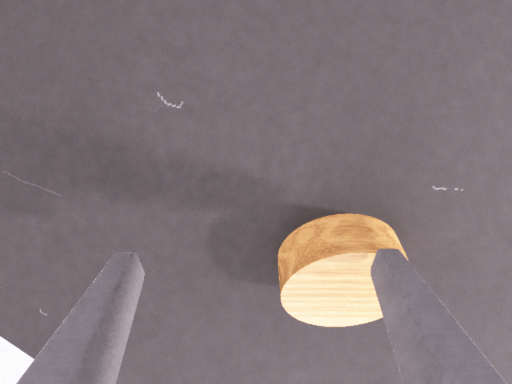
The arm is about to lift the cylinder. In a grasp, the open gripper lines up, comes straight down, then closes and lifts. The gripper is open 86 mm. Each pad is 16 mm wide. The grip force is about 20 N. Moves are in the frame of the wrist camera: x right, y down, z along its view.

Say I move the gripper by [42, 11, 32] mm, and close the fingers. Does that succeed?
Yes

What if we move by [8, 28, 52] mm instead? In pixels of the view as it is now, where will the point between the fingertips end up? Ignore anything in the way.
[271, 290]

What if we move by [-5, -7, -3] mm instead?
[242, 243]

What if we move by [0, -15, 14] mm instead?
[257, 217]
